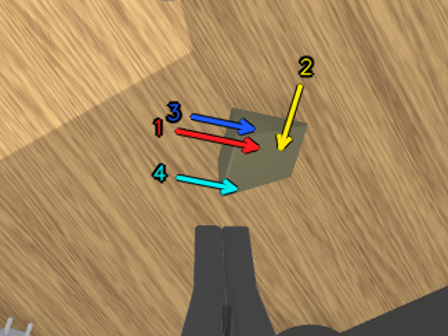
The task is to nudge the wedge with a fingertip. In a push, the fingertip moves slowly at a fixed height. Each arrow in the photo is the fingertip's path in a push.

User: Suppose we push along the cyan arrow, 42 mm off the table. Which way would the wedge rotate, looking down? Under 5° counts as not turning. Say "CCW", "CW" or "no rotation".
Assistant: CCW
